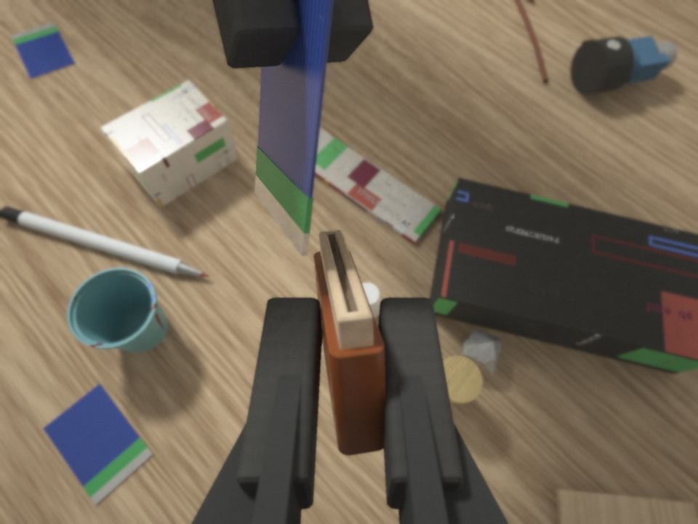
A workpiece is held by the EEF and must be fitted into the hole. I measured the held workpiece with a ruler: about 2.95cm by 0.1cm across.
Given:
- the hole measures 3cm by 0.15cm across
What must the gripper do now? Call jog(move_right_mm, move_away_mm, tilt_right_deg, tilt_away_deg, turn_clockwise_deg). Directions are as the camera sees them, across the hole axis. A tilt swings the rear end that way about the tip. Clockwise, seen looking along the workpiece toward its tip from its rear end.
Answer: jog(10.3, -13.3, -11, 4, 18)
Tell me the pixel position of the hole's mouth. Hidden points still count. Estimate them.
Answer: (340, 264)
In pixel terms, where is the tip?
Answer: (277, 219)
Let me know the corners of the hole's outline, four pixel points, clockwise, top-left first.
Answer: (327, 233), (334, 232), (358, 310), (348, 311)
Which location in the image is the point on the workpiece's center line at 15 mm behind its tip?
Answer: (283, 140)
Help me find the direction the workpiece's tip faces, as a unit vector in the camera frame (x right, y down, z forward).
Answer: [-0.14, 0.88, 0.46]
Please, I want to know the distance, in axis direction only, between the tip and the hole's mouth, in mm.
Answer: 4.4
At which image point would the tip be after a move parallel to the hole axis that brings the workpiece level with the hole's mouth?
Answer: (280, 241)
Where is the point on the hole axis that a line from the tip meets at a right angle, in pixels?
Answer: (338, 240)
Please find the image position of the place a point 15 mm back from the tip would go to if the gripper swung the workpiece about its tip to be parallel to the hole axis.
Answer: (267, 138)
